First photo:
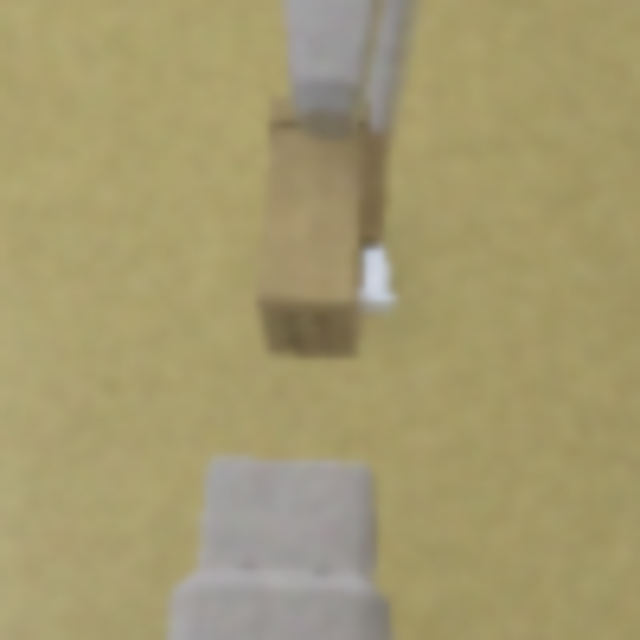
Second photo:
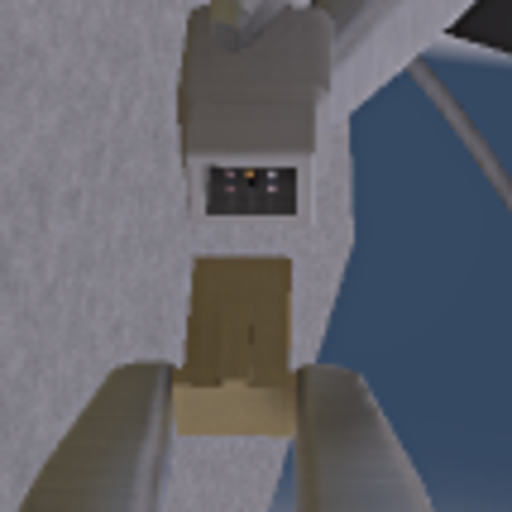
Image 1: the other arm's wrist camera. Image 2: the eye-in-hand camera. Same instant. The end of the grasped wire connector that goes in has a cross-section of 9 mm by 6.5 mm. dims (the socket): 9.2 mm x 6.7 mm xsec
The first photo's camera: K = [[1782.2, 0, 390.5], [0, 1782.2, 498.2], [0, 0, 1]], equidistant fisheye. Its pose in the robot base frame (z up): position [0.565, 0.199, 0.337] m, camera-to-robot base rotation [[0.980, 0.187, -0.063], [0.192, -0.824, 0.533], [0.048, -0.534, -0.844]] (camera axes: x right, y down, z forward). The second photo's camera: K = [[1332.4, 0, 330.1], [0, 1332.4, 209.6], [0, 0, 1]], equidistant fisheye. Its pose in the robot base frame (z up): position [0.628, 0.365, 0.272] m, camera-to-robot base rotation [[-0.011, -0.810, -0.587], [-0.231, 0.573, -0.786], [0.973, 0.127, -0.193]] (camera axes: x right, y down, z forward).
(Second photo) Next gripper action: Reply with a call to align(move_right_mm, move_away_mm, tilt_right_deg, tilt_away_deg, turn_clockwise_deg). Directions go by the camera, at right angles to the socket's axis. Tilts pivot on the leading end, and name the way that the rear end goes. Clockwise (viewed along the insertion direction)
align(0.0, 0.0, 0, 0, 0)
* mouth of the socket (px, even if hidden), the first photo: (296, 493)
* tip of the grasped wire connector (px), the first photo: (308, 332)
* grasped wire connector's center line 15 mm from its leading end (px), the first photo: (322, 144)
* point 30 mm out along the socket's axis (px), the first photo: (325, 106)
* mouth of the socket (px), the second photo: (250, 191)
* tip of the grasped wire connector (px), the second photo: (244, 278)
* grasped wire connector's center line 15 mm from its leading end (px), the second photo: (235, 405)
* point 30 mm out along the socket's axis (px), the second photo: (233, 436)
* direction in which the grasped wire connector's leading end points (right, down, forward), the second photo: [0.01, -0.70, 0.71]
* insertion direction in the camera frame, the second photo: [0.01, -0.70, 0.71]
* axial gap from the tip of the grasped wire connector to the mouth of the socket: 11.8 mm
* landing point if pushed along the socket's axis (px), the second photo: (250, 191)
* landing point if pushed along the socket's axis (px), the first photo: (296, 493)
